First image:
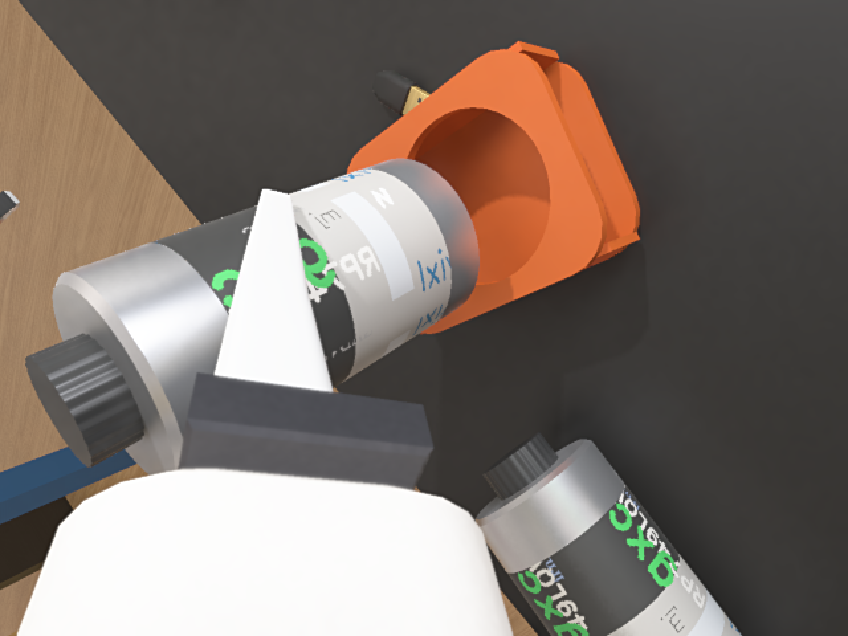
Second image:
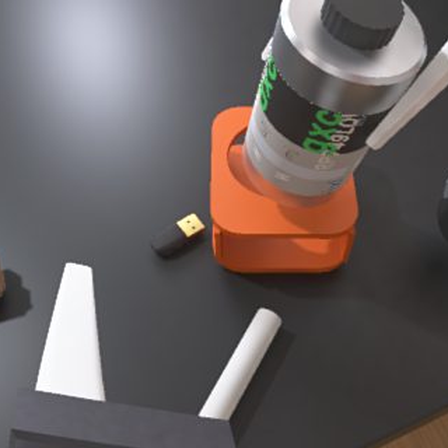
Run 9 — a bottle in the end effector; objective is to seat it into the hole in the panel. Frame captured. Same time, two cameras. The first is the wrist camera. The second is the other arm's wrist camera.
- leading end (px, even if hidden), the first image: [417, 238]
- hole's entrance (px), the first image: [469, 199]
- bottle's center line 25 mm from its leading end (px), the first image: [366, 263]
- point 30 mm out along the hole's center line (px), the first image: [418, 207]
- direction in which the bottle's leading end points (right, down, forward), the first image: [0.66, -0.41, 0.63]
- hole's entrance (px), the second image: [281, 156]
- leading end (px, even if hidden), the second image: [295, 161]
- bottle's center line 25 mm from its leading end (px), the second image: [306, 136]
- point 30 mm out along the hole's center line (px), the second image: [285, 118]
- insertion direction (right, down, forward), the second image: [0.01, 0.41, 0.91]
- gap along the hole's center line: 14.9 mm
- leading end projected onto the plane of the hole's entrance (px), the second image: [293, 179]
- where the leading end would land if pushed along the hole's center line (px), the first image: [441, 233]
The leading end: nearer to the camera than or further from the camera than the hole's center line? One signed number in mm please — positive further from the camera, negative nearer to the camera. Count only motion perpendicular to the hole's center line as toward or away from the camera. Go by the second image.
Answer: -15.4
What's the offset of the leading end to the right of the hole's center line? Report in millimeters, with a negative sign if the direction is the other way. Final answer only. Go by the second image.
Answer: 7.6
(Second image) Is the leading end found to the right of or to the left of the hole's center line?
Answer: right
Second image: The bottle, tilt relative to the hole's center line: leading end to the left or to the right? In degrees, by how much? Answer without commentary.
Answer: 9 deg left
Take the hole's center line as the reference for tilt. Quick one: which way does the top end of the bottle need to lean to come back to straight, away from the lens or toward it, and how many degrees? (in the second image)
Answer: Away from the lens, 11°
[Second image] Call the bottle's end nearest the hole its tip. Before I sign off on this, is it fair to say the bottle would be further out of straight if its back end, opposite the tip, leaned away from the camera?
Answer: No
